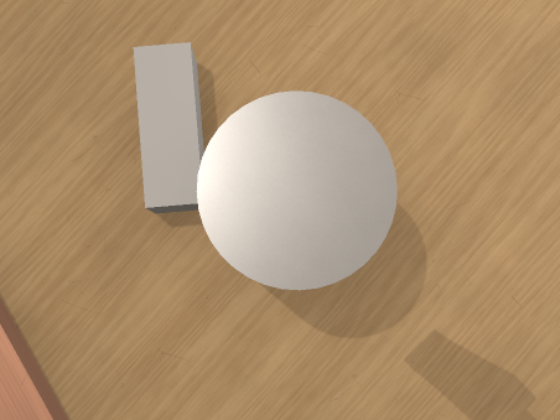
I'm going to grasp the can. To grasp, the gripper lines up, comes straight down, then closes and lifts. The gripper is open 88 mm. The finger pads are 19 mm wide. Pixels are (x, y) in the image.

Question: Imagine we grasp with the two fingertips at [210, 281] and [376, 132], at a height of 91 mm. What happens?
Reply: It's held firmly, and lifts cleanly.
